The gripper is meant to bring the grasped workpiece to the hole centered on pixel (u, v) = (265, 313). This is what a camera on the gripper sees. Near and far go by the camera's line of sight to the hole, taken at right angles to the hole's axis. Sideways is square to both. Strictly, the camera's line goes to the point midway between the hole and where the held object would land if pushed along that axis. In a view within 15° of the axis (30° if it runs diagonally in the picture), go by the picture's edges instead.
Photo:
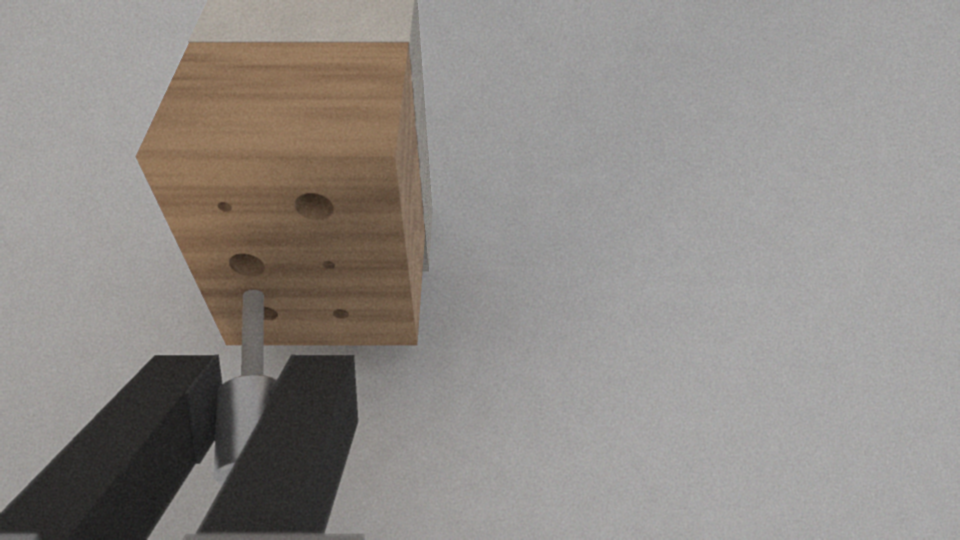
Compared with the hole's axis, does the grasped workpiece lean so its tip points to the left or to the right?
Left
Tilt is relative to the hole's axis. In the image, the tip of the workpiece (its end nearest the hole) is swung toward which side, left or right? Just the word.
left
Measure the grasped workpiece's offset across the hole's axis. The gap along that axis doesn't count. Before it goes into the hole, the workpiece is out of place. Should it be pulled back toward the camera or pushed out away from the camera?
Pushed out
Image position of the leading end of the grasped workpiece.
[253, 295]
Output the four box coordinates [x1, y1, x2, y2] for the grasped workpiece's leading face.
[243, 289, 263, 301]
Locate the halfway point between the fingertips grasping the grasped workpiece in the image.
[259, 387]
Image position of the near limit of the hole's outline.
[267, 307]
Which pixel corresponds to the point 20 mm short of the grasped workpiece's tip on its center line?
[252, 374]
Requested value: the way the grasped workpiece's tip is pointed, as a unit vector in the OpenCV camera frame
[-0.17, -0.80, 0.58]
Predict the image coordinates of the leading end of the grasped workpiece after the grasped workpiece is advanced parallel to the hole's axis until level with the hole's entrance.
[253, 293]
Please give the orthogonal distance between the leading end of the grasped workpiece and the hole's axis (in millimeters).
7.6
